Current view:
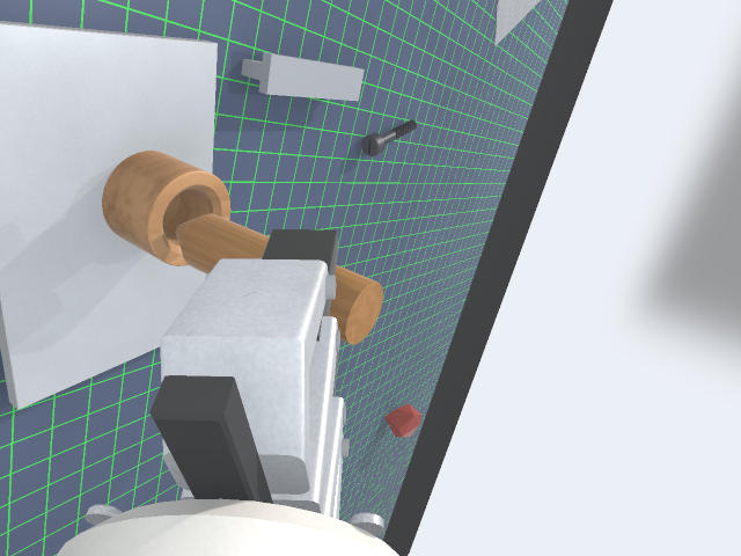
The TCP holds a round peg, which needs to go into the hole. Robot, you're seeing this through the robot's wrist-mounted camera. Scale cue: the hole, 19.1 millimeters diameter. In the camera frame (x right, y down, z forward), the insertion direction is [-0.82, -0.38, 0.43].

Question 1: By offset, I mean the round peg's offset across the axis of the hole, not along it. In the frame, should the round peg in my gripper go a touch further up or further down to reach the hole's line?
up
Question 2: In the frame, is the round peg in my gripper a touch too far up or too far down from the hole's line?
down
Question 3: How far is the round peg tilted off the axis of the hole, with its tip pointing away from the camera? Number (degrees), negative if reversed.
-1
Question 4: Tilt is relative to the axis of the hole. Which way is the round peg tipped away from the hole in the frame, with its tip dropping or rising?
dropping
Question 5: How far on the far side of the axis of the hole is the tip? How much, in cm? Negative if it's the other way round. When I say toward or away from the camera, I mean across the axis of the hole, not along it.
-0.33
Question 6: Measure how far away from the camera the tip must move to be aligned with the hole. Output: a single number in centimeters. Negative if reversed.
0.33
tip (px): (181, 230)
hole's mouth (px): (193, 220)
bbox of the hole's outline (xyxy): [167, 190, 217, 248]
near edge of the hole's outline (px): (171, 208)
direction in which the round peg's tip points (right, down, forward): [-0.84, -0.34, 0.42]
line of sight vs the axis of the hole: 44 degrees
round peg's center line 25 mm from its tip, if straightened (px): (239, 260)
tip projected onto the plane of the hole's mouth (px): (178, 229)
